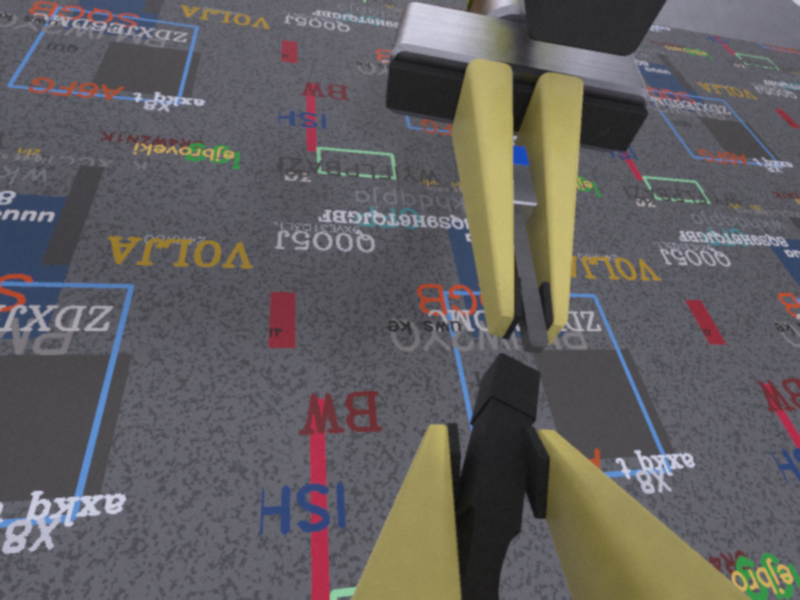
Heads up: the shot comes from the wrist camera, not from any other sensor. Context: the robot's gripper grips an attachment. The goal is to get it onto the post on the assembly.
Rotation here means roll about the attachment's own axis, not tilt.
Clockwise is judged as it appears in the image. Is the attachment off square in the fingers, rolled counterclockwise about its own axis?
no

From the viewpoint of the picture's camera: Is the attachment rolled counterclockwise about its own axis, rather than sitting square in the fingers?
no

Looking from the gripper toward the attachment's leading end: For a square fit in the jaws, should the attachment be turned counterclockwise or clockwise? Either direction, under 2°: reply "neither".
counterclockwise
